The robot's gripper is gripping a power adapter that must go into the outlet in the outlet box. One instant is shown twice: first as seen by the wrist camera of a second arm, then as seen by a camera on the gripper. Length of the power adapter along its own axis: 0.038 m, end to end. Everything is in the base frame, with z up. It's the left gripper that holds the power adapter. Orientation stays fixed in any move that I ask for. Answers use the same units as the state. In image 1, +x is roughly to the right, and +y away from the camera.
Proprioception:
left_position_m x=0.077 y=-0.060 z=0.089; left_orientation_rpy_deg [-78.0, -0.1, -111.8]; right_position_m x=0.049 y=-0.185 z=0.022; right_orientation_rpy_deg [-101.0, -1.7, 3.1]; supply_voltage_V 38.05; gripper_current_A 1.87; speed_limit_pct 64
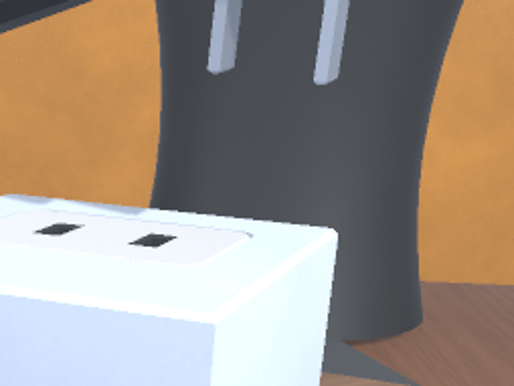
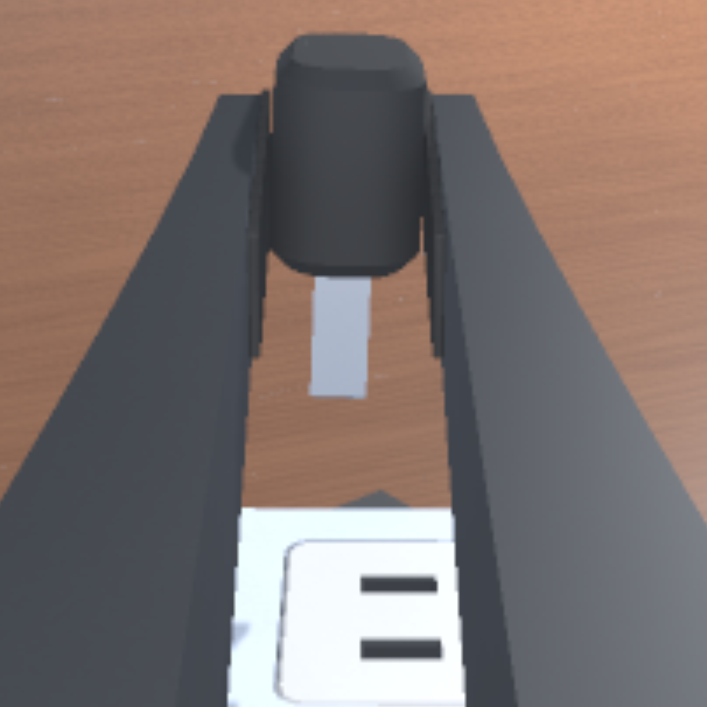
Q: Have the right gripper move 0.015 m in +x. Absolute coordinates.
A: x=0.064 y=-0.185 z=0.022

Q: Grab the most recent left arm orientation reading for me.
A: [-78.0, -0.1, -111.8]
